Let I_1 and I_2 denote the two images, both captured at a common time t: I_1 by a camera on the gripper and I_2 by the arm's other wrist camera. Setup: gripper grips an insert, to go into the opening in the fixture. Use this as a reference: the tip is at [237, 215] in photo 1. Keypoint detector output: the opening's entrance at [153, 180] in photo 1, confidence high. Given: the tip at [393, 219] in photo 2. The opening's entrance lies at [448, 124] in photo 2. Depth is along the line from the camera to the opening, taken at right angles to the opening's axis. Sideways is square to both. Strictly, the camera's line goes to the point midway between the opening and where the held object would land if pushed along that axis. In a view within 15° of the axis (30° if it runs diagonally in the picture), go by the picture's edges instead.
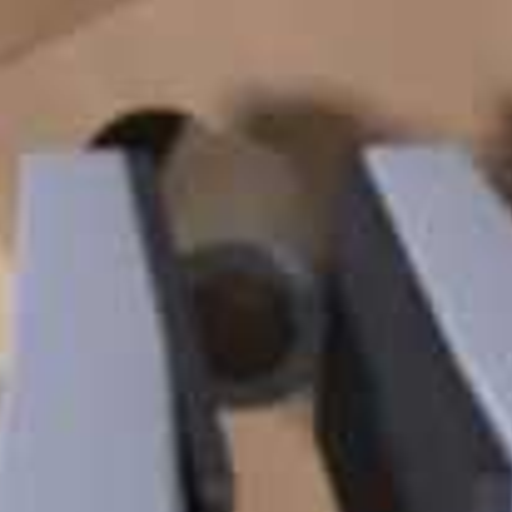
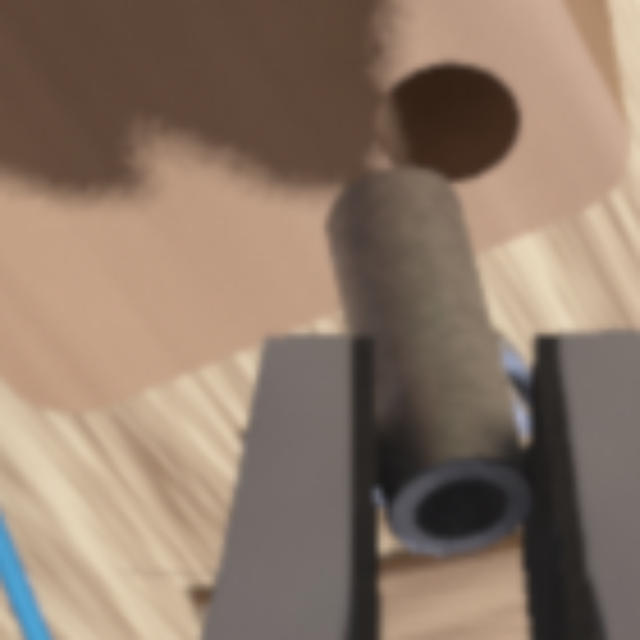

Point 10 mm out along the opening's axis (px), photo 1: [171, 232]
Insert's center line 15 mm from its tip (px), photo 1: [237, 275]
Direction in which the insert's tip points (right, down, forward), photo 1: [0.19, -0.24, 0.95]
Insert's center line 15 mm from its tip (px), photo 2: [431, 380]
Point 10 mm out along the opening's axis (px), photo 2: [453, 211]
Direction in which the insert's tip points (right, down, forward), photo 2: [-0.13, -0.80, 0.58]
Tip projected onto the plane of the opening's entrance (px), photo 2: [390, 136]
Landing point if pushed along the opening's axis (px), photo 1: [216, 167]
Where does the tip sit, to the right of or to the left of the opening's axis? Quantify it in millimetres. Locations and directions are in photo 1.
4.1 mm right
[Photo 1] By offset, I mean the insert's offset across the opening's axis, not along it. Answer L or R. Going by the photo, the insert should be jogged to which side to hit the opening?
L
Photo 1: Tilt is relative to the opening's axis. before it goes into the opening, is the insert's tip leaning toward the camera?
no
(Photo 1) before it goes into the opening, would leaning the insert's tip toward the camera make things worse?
no
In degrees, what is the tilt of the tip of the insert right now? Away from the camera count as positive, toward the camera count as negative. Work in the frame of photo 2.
-7°
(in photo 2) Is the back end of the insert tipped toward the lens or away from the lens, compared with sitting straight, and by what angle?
Away from the lens, 7°
